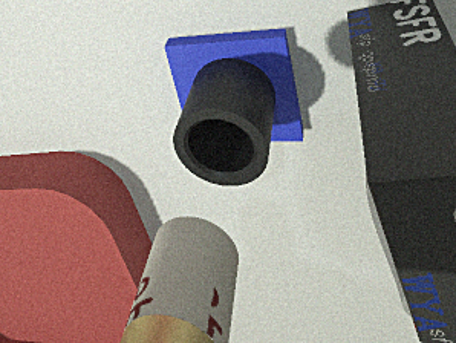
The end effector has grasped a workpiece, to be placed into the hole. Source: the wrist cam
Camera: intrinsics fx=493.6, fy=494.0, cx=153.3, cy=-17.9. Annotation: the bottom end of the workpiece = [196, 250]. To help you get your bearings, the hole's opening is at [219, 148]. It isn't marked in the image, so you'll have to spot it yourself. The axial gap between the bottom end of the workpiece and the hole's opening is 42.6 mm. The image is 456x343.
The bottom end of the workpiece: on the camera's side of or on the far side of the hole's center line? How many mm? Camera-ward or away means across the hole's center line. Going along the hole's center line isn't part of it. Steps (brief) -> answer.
Tip at [196, 250], hole at [219, 148]
Gap along the axis ≈ 42.6 mm
Pushed straight in, it lands at [227, 123]
Its miss has a component of 26.8 px towards the camera
Scale that way ≈ 2.63 px/mm
Offset = 26.8 / 2.63 = 10.2 mm
So: camera's side, 10.2 mm

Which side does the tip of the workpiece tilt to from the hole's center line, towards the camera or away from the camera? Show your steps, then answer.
If it were straight, the workpiece would be seen about 53° from end-on
It's seen about 47° from end-on
Its tail end leans 53 - 47 = 6° towards the camera, so its tip points away from the camera
So: away

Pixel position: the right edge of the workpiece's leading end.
[238, 264]

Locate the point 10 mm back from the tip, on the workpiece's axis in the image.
[186, 290]

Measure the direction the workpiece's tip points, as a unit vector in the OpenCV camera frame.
[0.26, -0.29, 0.92]

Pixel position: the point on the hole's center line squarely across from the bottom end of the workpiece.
[187, 279]

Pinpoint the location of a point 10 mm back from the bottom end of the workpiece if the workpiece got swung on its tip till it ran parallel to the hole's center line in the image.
[185, 294]
